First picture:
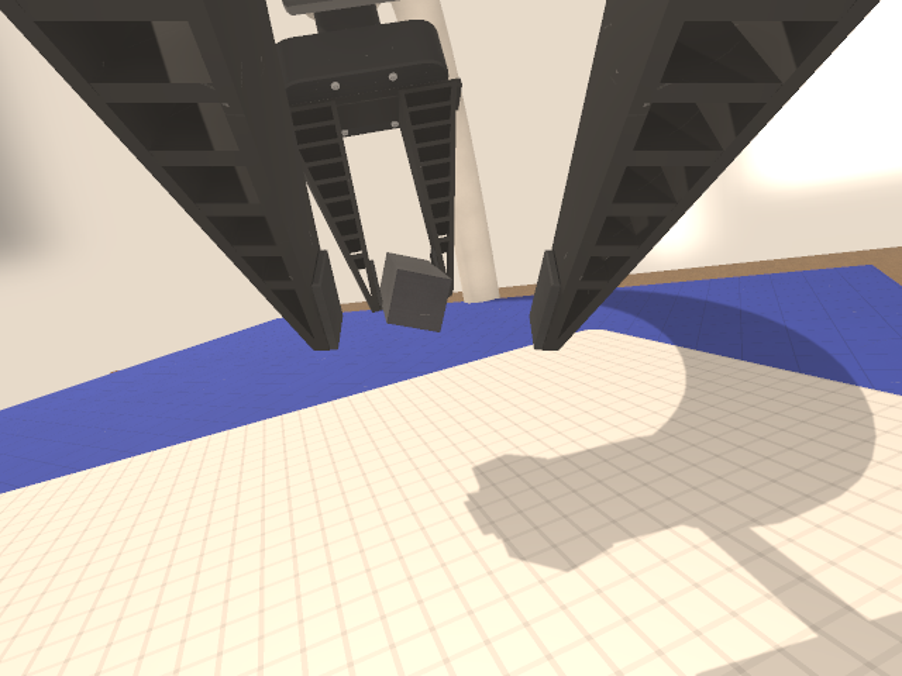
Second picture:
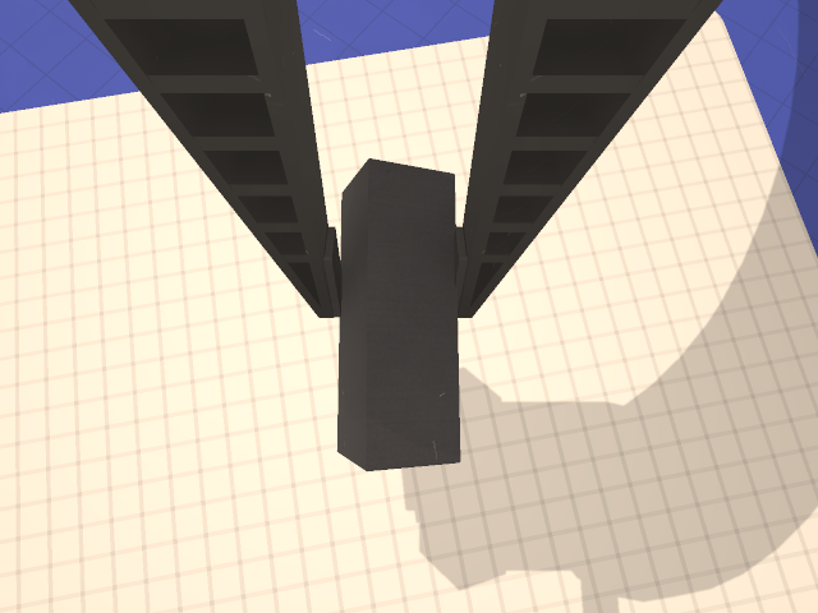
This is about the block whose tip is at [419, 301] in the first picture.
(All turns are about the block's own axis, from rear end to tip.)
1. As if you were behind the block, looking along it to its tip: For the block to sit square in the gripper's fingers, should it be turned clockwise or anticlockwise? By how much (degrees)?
clockwise, 22.4°
